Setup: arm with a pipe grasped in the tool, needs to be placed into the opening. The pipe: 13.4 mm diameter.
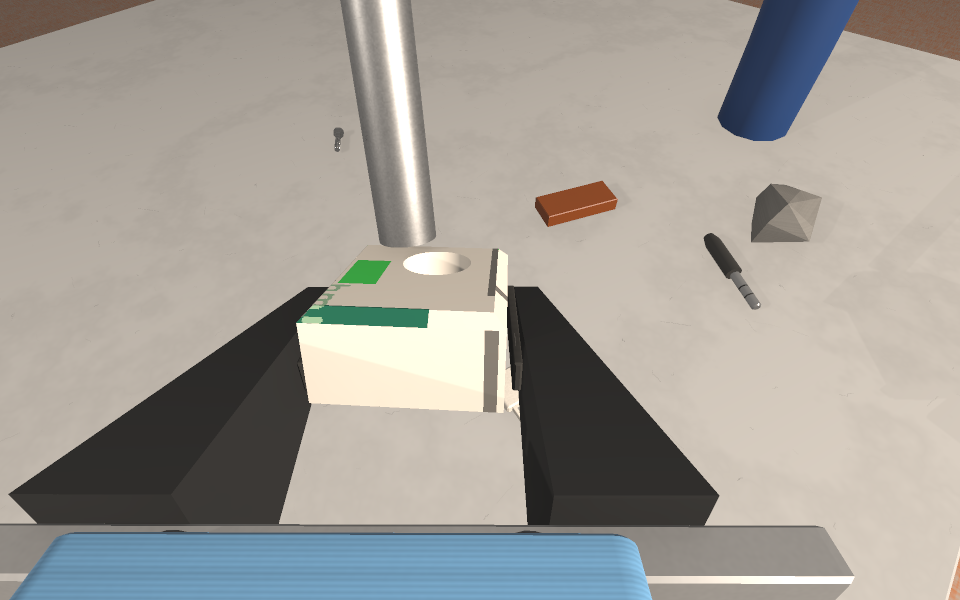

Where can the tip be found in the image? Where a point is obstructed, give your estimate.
(408, 237)

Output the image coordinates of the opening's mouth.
(437, 262)

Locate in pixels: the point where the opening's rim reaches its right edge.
(471, 261)

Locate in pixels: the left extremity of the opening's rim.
(403, 263)

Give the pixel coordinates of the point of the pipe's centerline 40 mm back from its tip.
(382, 47)

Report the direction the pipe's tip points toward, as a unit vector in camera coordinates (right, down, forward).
[0.07, 0.90, 0.42]

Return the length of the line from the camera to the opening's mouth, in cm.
10.1 cm

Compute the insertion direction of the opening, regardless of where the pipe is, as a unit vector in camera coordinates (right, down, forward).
[-0.01, 0.92, 0.40]

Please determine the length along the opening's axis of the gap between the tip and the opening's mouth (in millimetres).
2 mm

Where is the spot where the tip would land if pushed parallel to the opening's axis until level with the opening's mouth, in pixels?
(408, 245)

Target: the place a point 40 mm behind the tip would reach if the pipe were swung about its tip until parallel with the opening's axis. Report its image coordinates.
(398, 47)

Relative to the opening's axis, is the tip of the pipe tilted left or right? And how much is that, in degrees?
Right, 5 deg

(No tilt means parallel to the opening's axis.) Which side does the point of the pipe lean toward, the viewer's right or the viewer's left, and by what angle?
The viewer's right, 5°

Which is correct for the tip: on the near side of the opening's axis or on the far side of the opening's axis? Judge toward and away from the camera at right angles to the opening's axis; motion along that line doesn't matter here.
Far side

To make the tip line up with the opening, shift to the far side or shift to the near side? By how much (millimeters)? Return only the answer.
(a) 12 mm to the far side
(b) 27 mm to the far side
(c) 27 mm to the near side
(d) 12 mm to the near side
d

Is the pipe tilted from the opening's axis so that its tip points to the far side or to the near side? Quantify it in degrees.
Far side, 1 deg
